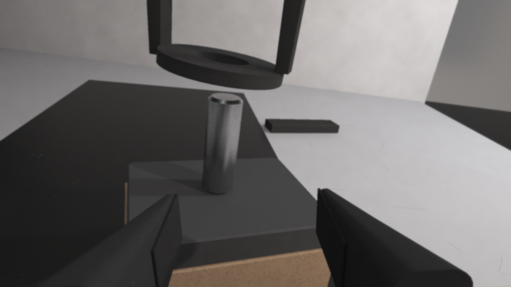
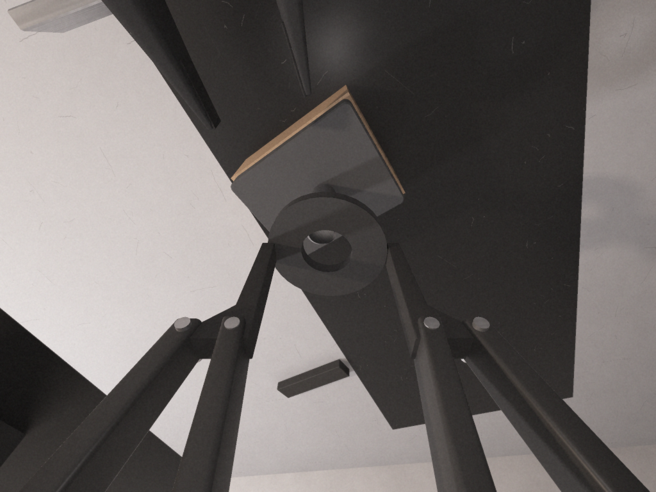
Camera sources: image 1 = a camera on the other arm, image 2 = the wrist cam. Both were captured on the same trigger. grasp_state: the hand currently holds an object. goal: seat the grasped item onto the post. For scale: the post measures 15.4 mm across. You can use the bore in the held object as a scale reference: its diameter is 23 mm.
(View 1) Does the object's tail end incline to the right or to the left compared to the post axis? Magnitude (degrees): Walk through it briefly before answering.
Leading end at [220, 71]
10 mm back along its center line: [224, 47]
If it were straight, that would be at [222, 47]
The difference has a component of 1.7 px to the right
At about 2.41 px/mm, that's 1.7 / 2.41 = 0.7 mm
Its tail end leans asin(0.7 / 10) = 4° that way, so its leading end points to the left
Final answer: 4° right
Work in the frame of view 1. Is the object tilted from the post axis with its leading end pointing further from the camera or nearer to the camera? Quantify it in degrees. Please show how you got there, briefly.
If it were straight, the object would be seen about 80° from end-on
It's seen about 79° from end-on
Its tail end leans 80 - 79 = 1° nearer to the camera, so its leading end points further from the camera
Final answer: 1° further
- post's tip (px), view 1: [226, 96]
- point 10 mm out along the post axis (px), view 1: [228, 73]
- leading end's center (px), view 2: [327, 245]
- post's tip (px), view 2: [321, 233]
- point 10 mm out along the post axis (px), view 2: [320, 244]
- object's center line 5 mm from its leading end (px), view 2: [326, 251]
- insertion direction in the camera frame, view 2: [0.02, -0.56, 0.83]
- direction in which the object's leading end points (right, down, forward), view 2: [0.09, -0.56, 0.82]
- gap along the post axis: 10.5 mm
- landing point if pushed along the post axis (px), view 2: [328, 233]
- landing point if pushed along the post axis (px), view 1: [218, 95]
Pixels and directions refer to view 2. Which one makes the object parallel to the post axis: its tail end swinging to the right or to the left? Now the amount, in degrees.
4° right
